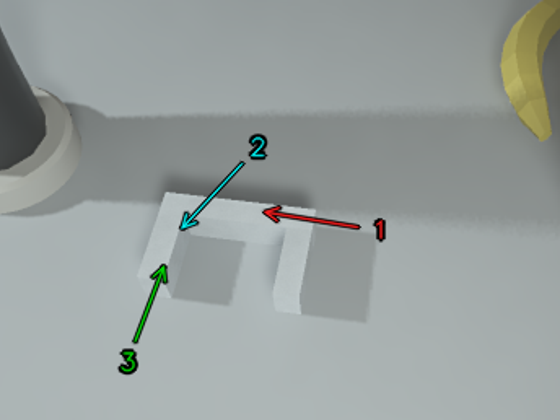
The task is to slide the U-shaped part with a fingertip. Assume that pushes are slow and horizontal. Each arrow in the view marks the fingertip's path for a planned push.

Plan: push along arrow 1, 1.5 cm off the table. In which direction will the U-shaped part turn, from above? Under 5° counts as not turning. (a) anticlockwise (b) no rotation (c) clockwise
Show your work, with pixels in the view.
The push goes from [358, 227] to [265, 212].
In the view, it goes mostly left.
The center of mass is at [234, 241]. Projected to the push's height, it's at [233, 236].
The push's line passes above the center of mass.
Pushing left, above the center of mass, turns it counterclockwise.
Answer: a
